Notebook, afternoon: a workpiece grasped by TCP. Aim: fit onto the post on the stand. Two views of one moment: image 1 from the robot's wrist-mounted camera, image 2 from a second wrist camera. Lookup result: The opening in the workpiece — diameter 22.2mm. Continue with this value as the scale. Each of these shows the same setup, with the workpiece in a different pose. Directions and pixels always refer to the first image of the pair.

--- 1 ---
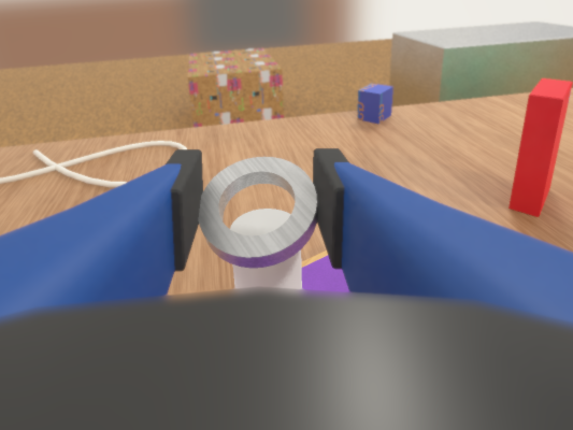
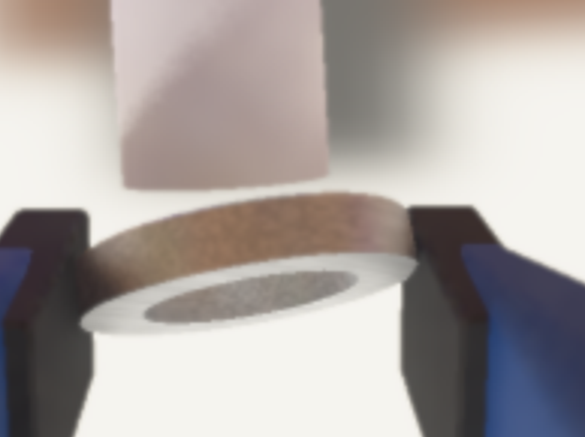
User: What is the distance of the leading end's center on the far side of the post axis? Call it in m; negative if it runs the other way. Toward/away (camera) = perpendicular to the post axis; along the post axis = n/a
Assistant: -0.0014
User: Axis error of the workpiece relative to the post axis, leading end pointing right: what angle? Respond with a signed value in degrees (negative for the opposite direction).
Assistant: 6.8
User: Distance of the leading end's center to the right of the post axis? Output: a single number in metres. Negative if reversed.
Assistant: -0.0013
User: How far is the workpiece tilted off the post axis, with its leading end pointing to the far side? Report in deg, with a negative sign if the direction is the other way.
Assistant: 20.9
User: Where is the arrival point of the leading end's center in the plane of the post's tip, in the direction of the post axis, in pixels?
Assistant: (260, 231)
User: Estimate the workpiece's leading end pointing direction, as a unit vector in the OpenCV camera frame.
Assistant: [0.15, 0.75, 0.64]

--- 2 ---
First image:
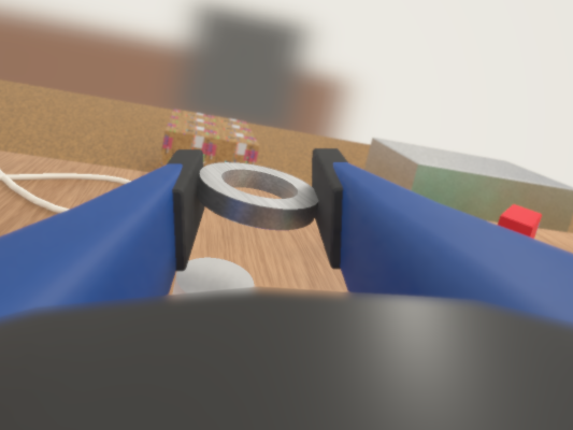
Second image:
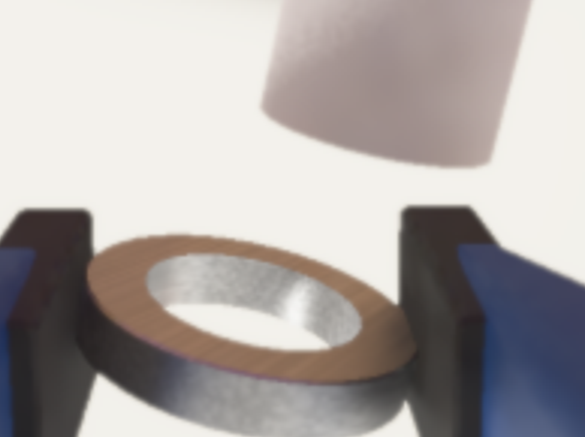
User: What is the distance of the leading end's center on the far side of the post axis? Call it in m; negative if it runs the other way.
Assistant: 0.0075
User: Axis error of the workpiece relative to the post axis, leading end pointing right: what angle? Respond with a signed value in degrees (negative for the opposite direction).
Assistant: -0.6
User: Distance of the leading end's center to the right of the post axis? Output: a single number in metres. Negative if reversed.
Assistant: 0.0065
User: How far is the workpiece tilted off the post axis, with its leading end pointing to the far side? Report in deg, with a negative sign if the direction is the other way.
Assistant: -0.4
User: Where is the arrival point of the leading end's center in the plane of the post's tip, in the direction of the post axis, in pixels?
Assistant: (241, 269)
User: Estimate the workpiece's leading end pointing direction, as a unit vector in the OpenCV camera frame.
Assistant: [-0.21, 0.97, 0.14]
